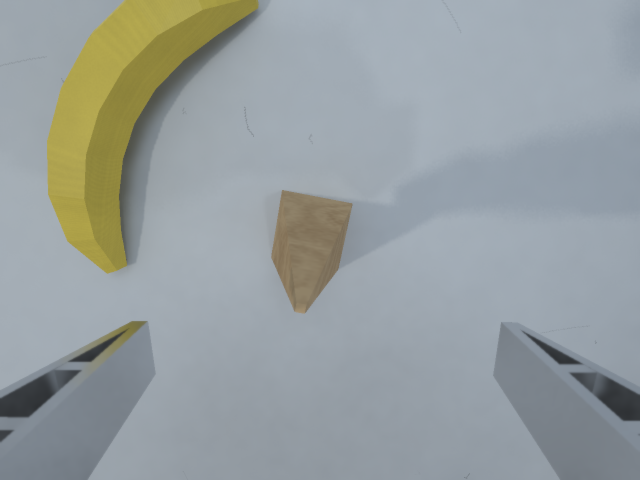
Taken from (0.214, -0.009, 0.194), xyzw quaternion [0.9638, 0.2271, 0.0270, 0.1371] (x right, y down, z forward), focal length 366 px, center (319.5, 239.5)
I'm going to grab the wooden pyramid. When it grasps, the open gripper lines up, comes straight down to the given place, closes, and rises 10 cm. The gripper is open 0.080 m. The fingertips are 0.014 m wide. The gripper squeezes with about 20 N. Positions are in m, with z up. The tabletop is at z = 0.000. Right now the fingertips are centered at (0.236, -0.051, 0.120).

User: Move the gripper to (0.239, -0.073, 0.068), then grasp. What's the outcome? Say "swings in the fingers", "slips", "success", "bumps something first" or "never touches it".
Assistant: never touches it
